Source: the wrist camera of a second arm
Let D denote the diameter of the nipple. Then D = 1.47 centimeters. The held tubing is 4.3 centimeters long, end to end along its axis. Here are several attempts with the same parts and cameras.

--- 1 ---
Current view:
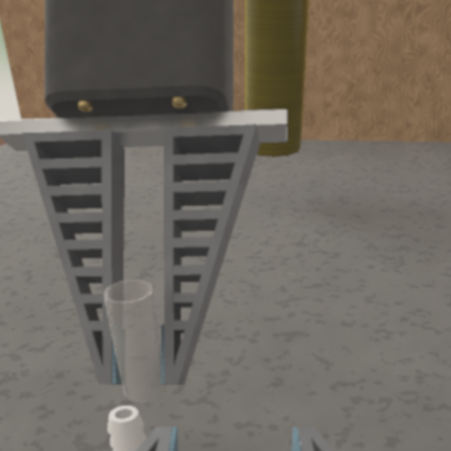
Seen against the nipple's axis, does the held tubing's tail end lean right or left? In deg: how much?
left, 1.3 degrees

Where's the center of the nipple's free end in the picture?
(123, 413)

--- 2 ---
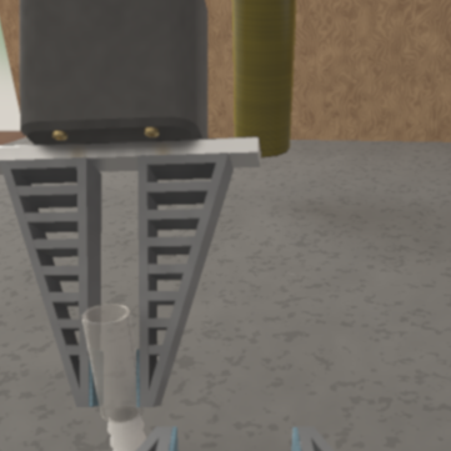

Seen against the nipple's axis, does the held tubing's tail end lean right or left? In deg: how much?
right, 0.1 degrees

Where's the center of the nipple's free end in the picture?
(123, 413)

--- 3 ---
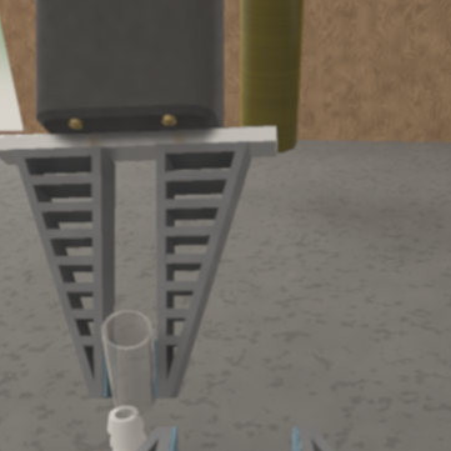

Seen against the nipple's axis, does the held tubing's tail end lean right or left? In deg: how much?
right, 1.0 degrees

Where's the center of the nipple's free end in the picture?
(123, 413)

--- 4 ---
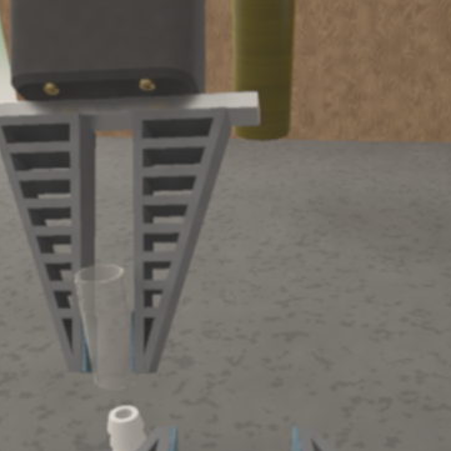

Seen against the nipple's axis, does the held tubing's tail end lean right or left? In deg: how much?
0.0 degrees

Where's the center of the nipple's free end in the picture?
(123, 413)

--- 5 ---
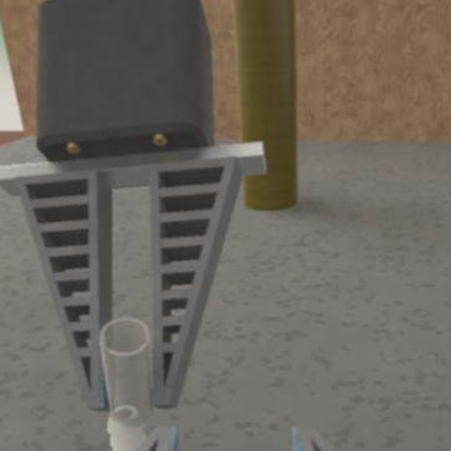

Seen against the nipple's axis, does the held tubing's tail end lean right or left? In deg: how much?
right, 1.7 degrees

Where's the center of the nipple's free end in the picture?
(123, 413)

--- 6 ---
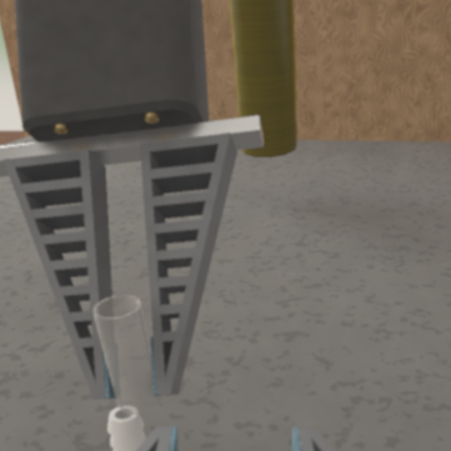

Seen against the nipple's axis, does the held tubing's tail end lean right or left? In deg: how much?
left, 3.7 degrees

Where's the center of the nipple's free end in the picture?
(123, 413)

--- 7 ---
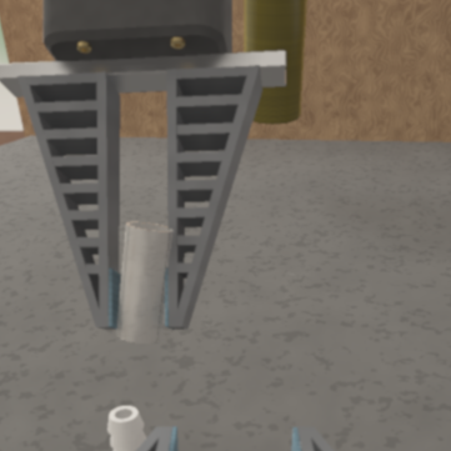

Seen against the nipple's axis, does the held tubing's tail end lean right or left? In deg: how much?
right, 13.4 degrees

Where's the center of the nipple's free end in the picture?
(123, 413)

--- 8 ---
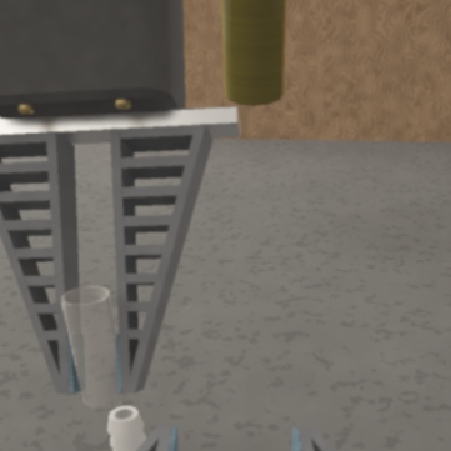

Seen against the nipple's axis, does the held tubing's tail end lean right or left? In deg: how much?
left, 0.3 degrees

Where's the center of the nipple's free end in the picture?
(123, 413)
